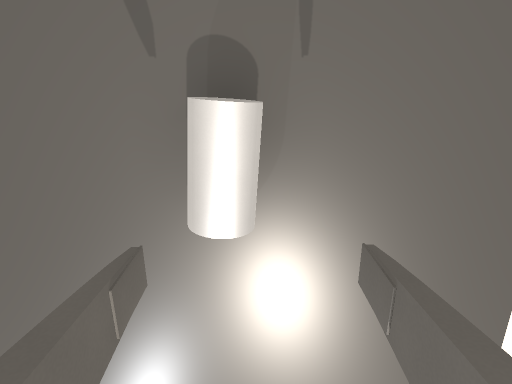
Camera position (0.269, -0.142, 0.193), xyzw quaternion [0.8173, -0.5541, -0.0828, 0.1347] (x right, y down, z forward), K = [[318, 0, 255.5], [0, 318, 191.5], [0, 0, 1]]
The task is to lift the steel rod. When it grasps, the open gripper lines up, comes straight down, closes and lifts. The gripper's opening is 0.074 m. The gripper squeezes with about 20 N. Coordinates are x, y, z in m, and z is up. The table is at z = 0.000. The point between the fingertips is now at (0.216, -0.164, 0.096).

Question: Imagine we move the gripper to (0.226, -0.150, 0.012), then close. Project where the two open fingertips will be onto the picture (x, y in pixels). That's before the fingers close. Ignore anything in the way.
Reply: (173, 165) and (301, 164)

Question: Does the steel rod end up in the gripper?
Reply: Yes
